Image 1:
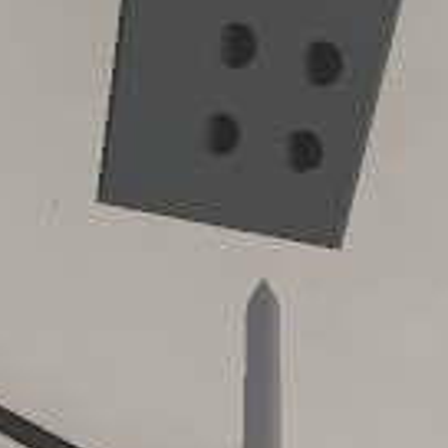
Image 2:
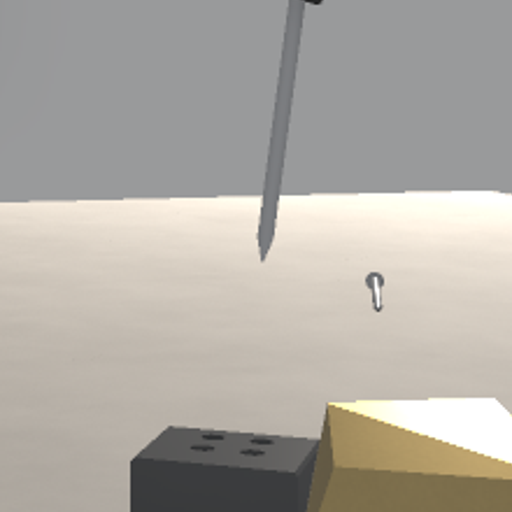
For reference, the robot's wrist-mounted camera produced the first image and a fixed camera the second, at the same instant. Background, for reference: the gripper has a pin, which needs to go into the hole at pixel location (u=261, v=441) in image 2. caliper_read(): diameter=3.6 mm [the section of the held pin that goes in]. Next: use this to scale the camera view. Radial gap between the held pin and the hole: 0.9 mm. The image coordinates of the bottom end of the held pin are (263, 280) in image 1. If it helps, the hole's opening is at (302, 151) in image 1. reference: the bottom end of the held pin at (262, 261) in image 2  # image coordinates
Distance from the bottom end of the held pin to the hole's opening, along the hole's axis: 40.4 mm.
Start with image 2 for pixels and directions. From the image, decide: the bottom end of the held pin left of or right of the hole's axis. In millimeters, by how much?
0 mm
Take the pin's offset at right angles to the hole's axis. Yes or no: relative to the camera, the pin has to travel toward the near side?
No
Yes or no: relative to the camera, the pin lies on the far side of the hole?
No
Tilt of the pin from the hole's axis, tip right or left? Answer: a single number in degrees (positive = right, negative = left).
-8
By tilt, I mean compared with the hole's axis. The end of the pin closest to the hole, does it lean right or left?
It leans left.
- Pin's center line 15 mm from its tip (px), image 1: (262, 360)
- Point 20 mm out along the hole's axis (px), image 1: (306, 207)
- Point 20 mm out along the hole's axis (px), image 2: (261, 350)
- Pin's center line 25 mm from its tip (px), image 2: (277, 149)
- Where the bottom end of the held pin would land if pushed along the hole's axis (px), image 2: (264, 447)
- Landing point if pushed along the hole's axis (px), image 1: (262, 154)
